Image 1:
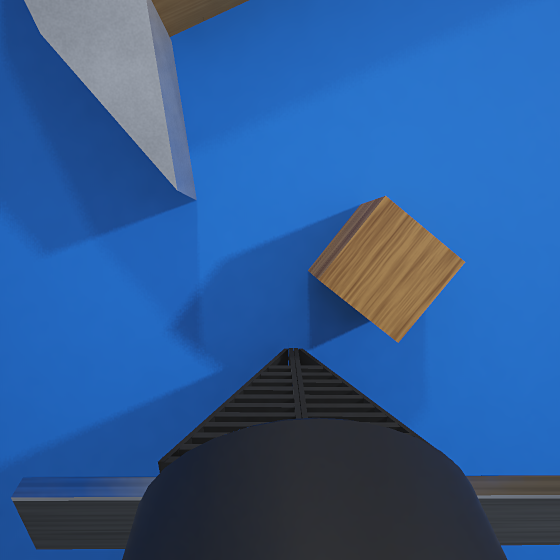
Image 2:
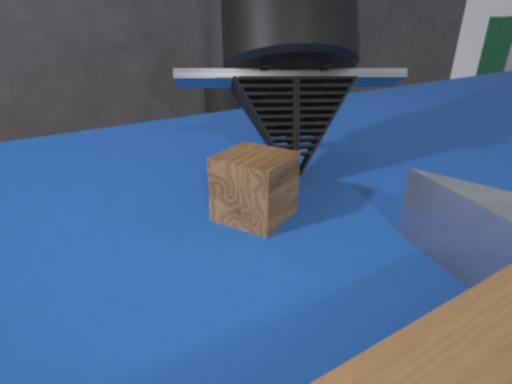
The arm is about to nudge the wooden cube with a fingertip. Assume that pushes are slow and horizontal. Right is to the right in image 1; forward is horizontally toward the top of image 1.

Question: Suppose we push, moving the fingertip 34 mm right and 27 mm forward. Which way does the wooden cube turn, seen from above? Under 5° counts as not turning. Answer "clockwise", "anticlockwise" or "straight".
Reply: anticlockwise

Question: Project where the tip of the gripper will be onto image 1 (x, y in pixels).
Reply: (385, 288)

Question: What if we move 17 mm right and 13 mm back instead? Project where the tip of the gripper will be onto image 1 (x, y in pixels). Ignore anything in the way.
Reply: (338, 393)
